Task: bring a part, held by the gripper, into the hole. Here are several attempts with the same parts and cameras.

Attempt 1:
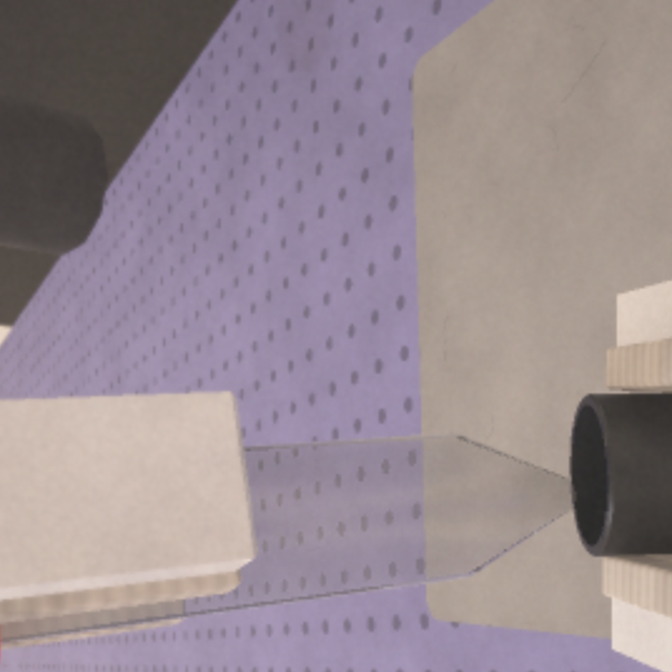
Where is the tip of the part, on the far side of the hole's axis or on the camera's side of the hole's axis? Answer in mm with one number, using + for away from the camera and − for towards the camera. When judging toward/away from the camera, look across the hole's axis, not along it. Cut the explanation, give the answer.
-0.6

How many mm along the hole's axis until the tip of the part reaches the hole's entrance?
3.6 mm

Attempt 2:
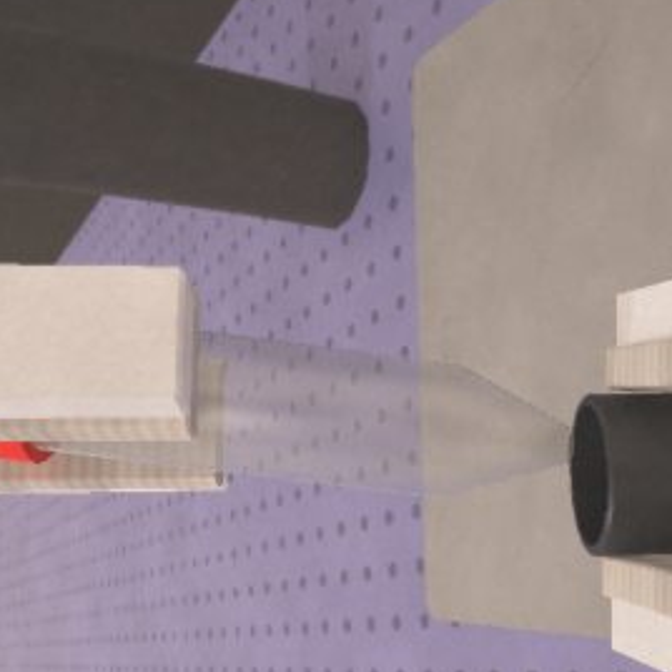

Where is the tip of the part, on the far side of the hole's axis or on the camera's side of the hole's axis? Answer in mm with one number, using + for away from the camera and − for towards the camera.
1.6

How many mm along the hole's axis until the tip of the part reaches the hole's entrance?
2.0 mm

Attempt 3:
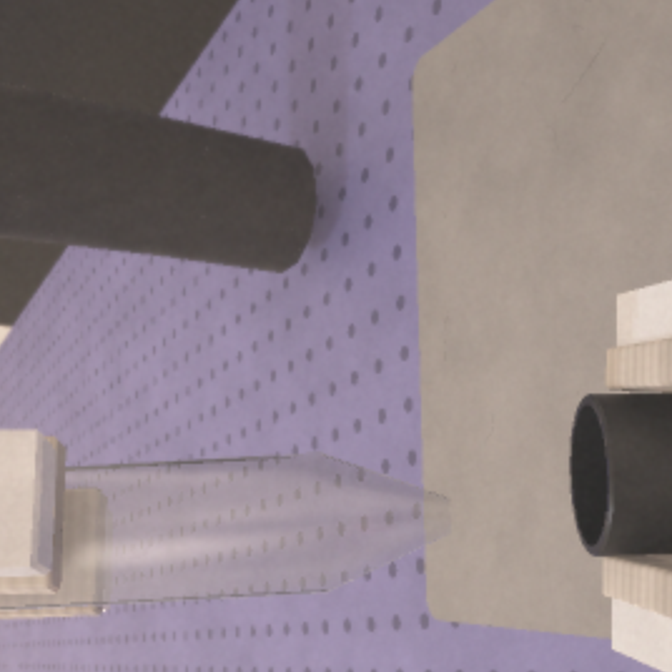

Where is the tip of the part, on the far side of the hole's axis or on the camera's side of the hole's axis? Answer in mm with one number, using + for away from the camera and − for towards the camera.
-2.1

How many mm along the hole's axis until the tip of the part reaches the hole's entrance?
20.4 mm

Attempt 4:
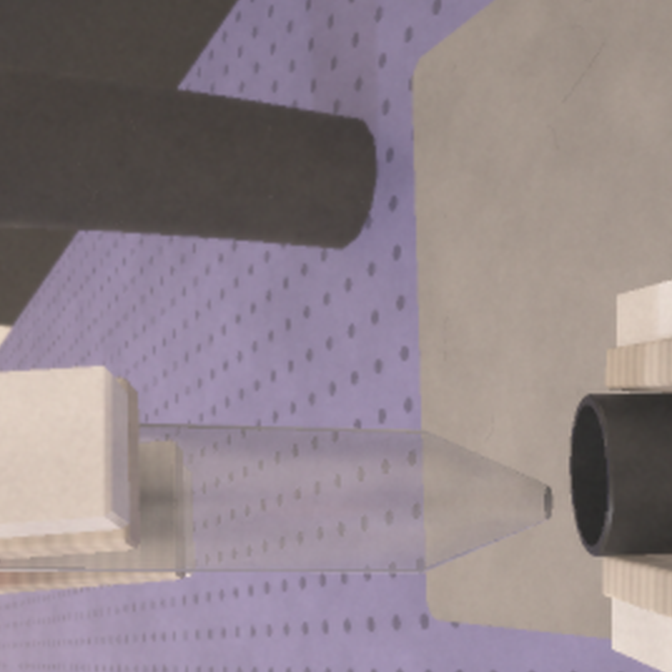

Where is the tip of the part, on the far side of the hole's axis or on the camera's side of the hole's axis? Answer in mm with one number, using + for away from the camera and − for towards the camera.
-3.0

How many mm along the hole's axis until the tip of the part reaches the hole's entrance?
6.6 mm

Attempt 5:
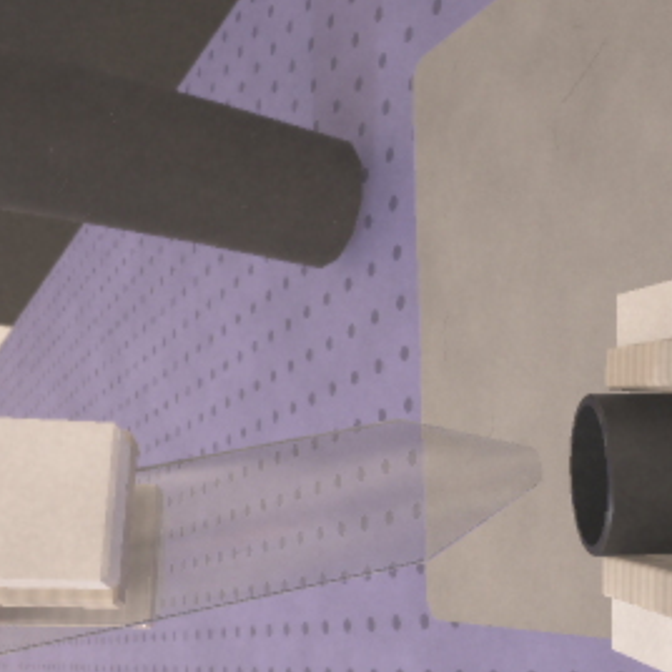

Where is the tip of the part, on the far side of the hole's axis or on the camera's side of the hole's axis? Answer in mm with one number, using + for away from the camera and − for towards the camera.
-6.5

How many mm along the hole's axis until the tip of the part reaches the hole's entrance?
8.8 mm
